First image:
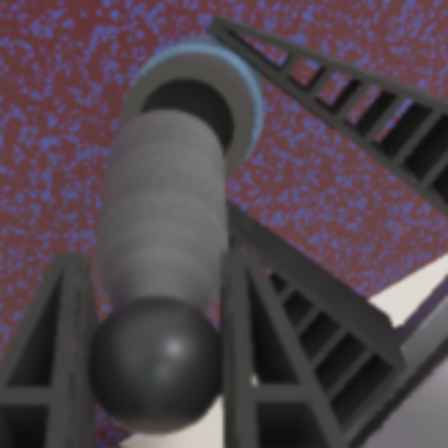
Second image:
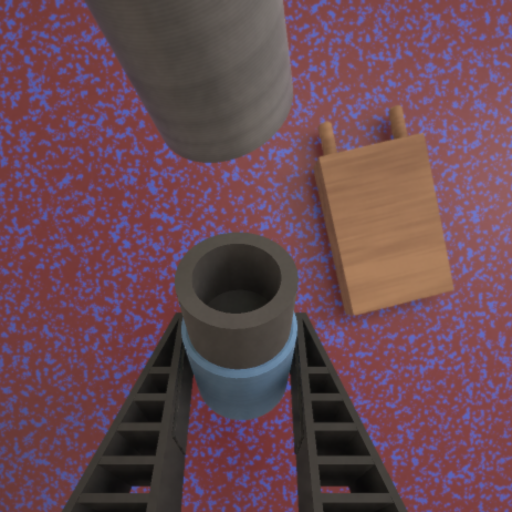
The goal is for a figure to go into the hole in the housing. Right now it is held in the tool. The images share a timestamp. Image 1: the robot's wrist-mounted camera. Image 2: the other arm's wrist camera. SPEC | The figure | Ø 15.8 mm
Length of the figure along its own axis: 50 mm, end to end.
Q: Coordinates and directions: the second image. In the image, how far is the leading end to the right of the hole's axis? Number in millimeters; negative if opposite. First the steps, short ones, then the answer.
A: Leading end at (224, 107), hole at (236, 276)
Gap along the axis ≈ 29.9 mm
Pushed straight in, it lands at (235, 276)
Its miss has a component of 1.2 px to the left
Scale that way ≈ 5.45 px/mm
Offset = 1.2 / 5.45 = 0.2 mm
Answer: -0.2
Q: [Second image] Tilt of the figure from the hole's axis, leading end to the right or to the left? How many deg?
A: 13 degrees right
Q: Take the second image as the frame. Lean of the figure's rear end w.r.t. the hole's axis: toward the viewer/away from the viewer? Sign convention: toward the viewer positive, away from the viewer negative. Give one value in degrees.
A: 14
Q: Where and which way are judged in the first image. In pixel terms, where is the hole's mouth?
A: (185, 127)
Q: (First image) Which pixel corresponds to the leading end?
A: (166, 160)
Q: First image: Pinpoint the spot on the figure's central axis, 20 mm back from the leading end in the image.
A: (162, 240)
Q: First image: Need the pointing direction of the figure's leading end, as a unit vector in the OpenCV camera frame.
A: [0.02, -0.60, 0.80]
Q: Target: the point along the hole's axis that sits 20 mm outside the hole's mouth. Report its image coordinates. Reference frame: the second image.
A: (231, 181)
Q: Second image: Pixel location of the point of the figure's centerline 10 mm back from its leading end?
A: (193, 12)
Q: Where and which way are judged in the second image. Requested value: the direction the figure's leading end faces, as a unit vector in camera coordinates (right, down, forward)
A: [0.20, 0.27, 0.94]
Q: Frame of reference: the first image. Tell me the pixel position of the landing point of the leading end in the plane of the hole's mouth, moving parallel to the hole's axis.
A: (185, 129)
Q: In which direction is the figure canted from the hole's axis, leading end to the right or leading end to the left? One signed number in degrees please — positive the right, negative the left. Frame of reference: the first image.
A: -5
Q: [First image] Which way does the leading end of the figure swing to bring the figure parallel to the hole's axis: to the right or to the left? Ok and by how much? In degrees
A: 5 degrees right
